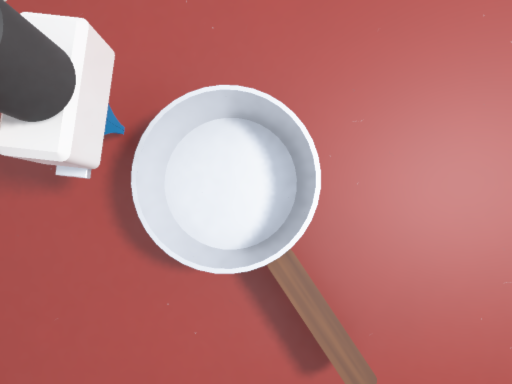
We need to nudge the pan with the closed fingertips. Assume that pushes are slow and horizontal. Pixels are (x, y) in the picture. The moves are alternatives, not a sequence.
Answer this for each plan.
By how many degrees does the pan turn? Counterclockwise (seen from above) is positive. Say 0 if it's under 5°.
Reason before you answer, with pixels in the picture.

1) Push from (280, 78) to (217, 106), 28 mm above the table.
Center of mass: (234, 189)
Looking along the push, its line passes 68 mm right of the center of mass.
Pushing on the right turns it counterclockwise.
Answer: 17

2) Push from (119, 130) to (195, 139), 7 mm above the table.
Center of mass: (234, 189)
Looking along the push, its line passes 42 mm left of the center of mass.
Pushing on the left turns it clockwise.
Answer: -10

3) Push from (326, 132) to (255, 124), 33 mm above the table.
Center of mass: (234, 189)
Looking along the push, its line passes 54 mm right of the center of mass.
Pushing on the right turns it counterclockwise.
Answer: 24
